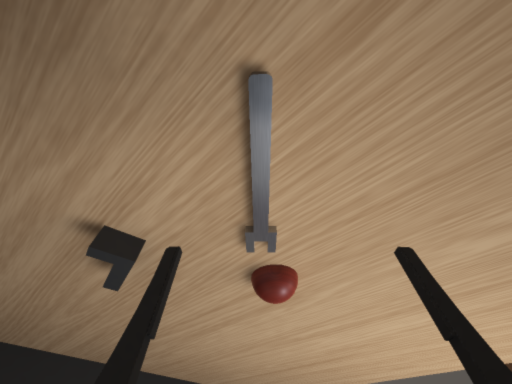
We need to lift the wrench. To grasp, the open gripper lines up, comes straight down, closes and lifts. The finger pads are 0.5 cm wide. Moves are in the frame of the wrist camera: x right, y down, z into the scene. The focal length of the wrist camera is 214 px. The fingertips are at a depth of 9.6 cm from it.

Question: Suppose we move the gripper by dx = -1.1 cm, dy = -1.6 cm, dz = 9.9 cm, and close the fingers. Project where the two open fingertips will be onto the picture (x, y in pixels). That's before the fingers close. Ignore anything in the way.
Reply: [207, 203] and [312, 203]

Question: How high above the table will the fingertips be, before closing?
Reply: 0.7 cm

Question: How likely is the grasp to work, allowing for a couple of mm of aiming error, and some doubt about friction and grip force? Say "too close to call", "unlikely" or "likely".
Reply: too close to call

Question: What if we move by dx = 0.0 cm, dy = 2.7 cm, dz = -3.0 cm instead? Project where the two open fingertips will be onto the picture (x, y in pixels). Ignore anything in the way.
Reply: [147, 361] and [459, 363]

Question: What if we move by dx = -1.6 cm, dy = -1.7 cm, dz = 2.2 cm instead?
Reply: [166, 208] and [340, 208]

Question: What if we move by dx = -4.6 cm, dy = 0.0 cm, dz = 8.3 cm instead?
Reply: [160, 222] and [275, 222]

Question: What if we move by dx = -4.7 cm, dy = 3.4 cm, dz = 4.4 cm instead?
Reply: [133, 283] and [279, 283]
